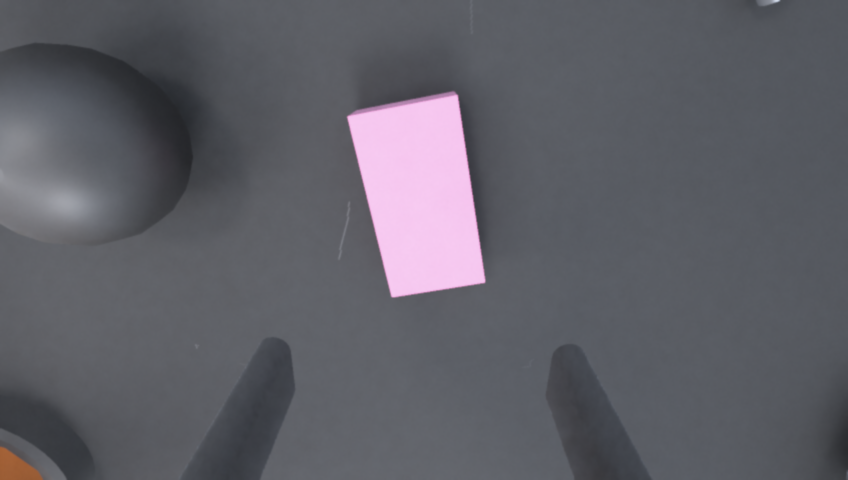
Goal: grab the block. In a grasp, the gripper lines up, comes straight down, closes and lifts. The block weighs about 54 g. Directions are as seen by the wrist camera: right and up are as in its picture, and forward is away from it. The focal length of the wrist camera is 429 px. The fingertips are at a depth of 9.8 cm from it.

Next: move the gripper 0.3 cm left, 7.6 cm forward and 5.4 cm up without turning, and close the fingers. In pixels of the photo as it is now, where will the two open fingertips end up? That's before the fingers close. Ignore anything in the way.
(342, 179) and (486, 183)

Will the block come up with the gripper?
Yes.

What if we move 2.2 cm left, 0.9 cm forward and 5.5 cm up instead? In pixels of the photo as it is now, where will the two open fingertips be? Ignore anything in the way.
(216, 137) and (450, 142)

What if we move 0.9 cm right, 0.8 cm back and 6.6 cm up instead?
(323, 65) and (602, 71)

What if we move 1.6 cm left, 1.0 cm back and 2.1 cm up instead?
(199, 282) and (481, 289)

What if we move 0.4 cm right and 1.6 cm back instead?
(289, 395) and (596, 402)

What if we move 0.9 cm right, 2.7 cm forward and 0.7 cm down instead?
(351, 365) and (551, 369)
